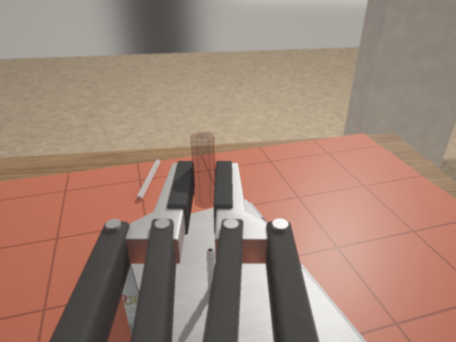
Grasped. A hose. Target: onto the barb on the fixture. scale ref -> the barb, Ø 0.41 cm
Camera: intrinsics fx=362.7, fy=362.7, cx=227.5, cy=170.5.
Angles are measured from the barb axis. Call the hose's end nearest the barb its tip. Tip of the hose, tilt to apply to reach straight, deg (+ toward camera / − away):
-2.9°
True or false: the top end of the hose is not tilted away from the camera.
False
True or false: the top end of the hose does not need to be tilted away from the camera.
True
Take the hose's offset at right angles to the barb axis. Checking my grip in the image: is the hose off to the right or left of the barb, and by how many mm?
Left, 1 mm
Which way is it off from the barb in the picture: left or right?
Left
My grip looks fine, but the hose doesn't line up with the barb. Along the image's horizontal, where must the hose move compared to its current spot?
To the right of it.
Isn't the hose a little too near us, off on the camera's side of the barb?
No
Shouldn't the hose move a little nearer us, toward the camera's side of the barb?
Yes
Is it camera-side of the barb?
No.
